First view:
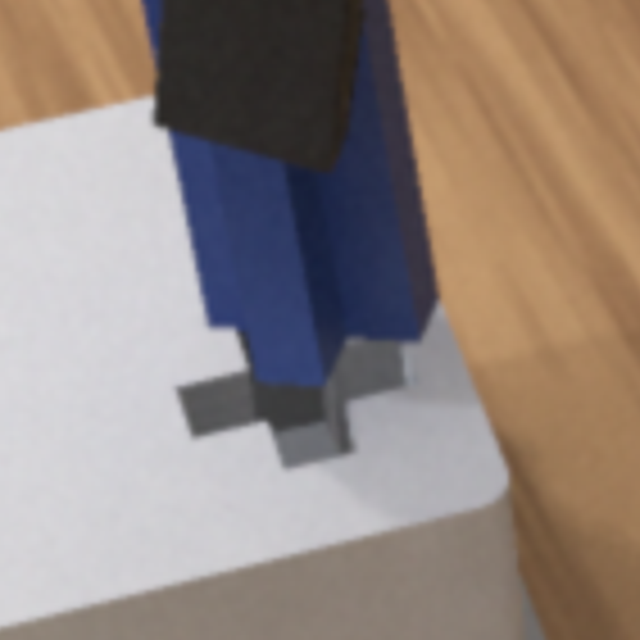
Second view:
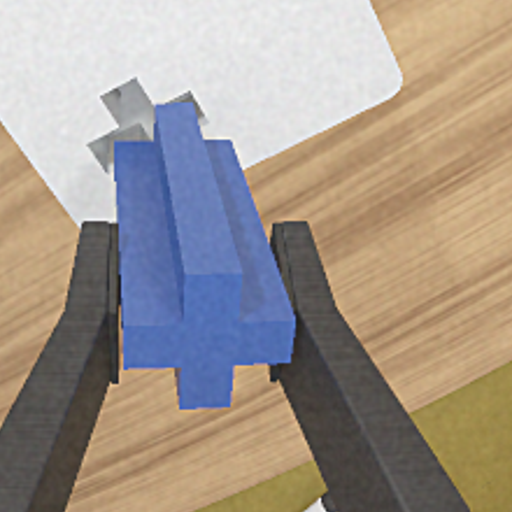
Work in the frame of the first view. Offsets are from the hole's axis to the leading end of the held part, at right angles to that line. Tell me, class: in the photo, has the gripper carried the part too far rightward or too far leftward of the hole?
It has carried it too far rightward.
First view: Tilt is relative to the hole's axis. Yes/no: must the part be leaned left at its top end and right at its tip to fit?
no
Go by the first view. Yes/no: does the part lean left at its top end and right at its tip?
yes
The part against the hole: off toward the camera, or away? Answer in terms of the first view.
away
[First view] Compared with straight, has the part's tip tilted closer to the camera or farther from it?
Closer to the camera.
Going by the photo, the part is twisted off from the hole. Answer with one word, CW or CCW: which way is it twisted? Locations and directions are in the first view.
CW
